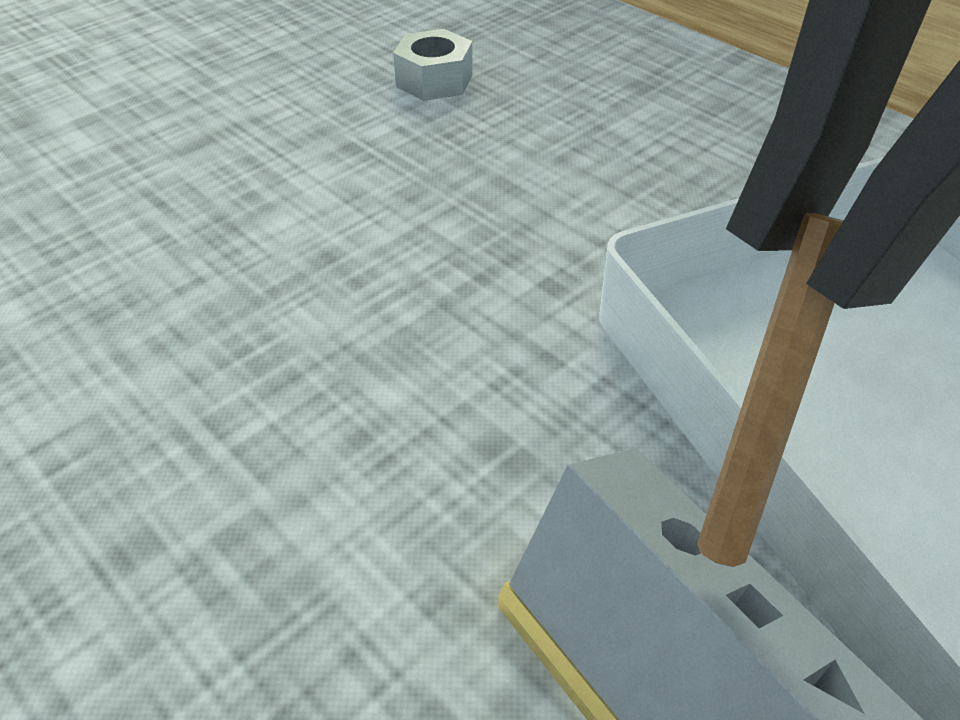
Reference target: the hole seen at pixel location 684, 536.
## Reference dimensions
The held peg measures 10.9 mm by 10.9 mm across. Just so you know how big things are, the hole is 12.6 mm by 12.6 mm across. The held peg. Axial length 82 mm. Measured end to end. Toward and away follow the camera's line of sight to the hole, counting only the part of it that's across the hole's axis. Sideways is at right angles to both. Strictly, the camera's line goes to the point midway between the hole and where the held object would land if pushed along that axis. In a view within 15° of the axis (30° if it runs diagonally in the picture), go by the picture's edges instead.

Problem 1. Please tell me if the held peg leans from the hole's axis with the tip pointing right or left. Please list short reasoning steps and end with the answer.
Tip at (720, 555)
50 mm back along its center line: (785, 359)
If it were straight, that would be at (827, 389)
The difference has a component of 51.7 px left
At about 4.84 px/mm, that's 51.7 / 4.84 = 10.7 mm
Its rear end leans asin(10.7 / 50) = 12° that way, so its tip points right
Final answer: right
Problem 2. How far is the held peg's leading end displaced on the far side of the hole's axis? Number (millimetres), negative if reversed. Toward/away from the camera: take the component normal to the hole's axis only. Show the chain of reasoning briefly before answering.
Tip at (720, 555), hole at (684, 536)
Gap along the axis ≈ 10.4 mm
Pushed straight in, it lands at (701, 584)
Its miss has a component of 31.3 px to the near side
Scale that way ≈ 2.26 px/mm
Offset = 31.3 / 2.26 = 13.8 mm
Final answer: -13.8
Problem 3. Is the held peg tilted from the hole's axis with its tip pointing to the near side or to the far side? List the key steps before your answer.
If it were straight, the held peg would be seen about 56° from end-on
It's seen about 66° from end-on
Its rear end leans 66 - 56 = 10° to the far side, so its tip points to the near side
Final answer: near side
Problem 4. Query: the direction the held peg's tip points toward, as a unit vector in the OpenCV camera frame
[-0.22, 0.93, 0.28]
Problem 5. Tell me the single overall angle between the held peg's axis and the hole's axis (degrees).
15°
